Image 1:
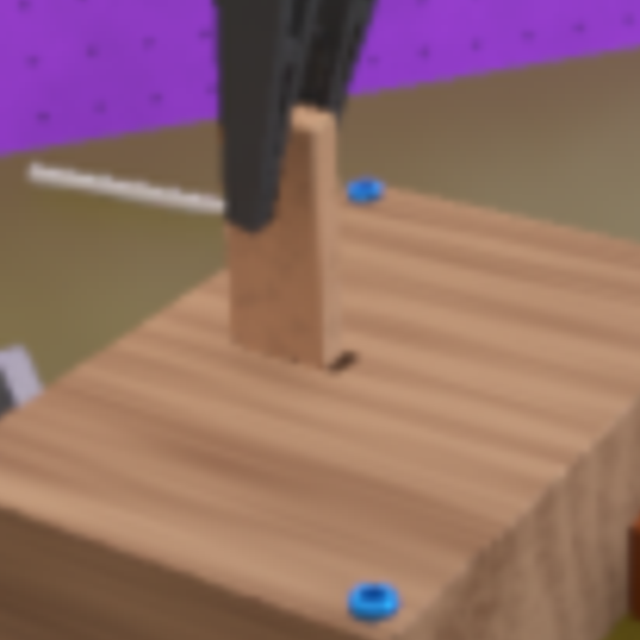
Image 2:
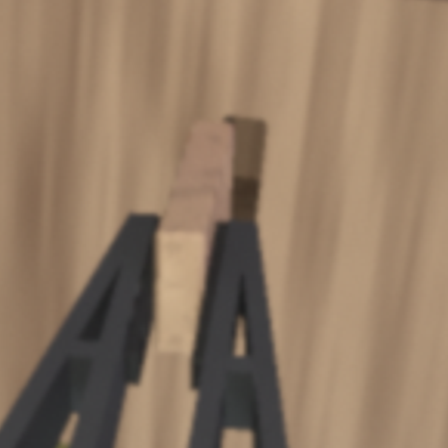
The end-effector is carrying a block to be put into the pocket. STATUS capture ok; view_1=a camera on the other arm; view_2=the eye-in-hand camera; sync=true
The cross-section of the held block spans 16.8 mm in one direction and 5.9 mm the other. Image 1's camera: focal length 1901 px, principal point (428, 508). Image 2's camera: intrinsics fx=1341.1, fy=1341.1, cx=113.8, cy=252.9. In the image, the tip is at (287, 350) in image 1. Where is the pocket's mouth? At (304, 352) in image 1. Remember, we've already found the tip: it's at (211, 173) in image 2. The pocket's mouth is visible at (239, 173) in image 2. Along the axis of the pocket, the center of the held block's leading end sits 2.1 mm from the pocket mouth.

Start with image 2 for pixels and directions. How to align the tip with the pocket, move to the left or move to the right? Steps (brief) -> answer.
Tip at (211, 173), pocket at (239, 173)
Gap along the axis ≈ 2.1 mm
Pushed straight in, it lands at (213, 168)
Its miss has a component of 26.0 px to the left
Scale that way ≈ 6.72 px/mm
Offset = 26.0 / 6.72 = 3.9 mm
=> Right

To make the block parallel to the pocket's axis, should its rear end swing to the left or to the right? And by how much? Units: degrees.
Left, 2°

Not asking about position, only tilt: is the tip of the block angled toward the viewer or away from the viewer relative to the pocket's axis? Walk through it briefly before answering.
If it were straight, the block would be seen about 21° from end-on
It's seen about 24° from end-on
Its rear end leans 24 - 21 = 3° away from the viewer, so its tip points toward the viewer
=> Toward

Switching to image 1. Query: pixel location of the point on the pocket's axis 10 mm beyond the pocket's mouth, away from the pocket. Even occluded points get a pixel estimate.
(298, 293)

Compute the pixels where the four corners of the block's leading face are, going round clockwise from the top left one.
(236, 345), (253, 331), (338, 356), (322, 370)

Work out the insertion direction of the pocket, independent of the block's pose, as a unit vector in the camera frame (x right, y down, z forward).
[0.05, 0.83, 0.55]

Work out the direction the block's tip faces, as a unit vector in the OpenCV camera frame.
[0.00, 0.82, 0.57]

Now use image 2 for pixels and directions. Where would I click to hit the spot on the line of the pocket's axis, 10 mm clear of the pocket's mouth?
(232, 197)

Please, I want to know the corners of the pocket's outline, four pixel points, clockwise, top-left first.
(222, 114), (268, 120), (255, 230), (211, 224)

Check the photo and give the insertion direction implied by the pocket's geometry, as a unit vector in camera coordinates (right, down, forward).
[0.18, -0.39, 0.90]

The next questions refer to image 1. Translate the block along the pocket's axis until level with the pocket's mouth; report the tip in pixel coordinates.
(288, 363)

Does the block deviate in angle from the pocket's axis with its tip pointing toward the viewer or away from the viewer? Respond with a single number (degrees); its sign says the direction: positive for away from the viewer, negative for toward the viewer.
1
